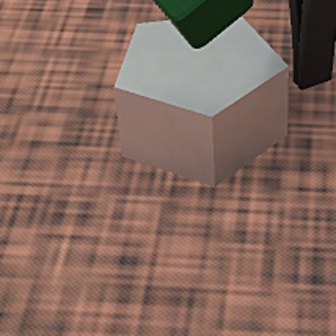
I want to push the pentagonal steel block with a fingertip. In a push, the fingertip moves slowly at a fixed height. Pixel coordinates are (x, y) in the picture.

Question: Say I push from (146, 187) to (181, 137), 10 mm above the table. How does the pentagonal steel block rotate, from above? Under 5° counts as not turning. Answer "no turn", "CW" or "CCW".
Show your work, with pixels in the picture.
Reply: In the picture, it goes mostly up.
The center of mass is at (199, 94). Projected to the push's height, it's at (200, 112).
The push's line passes through the center of mass.
Pushing up, through the center of mass, slides it with almost no turn.
Answer: no turn
